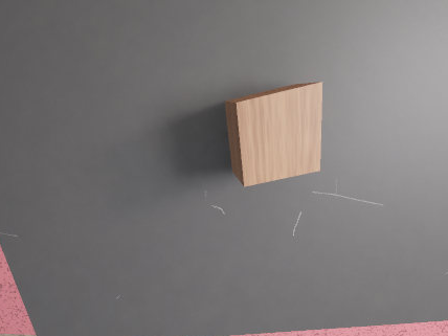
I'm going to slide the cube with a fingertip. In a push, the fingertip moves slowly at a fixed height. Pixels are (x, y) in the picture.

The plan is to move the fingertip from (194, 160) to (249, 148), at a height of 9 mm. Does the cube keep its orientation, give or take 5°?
No.
